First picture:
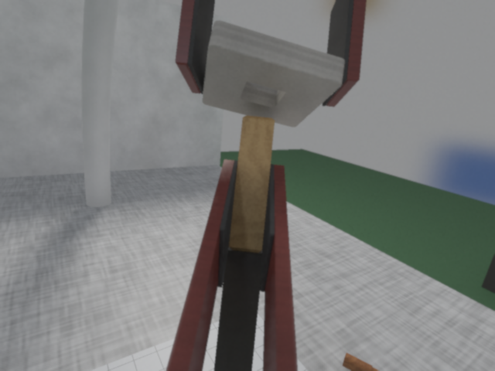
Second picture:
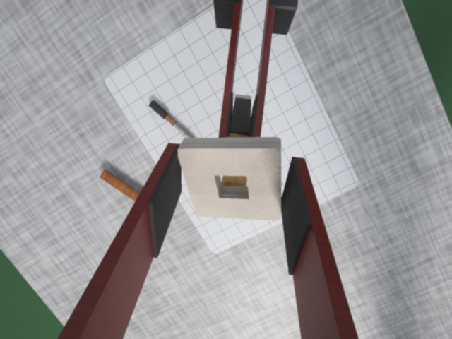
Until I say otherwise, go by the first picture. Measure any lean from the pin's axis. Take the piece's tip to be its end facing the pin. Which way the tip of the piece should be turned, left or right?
It should be turned to the right.
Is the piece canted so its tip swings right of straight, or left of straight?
Left
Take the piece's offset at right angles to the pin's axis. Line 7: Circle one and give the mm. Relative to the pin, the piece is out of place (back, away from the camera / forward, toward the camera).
Forward, toward the camera, 11.9 mm
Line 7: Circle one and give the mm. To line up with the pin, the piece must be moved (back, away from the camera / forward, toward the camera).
Back, away from the camera, 11.9 mm
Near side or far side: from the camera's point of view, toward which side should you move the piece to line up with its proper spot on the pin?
Far side
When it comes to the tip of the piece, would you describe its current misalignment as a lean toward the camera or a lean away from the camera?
Toward
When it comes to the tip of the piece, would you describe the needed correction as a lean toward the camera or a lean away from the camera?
Away
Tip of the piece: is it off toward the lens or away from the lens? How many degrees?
Toward the lens, 7°
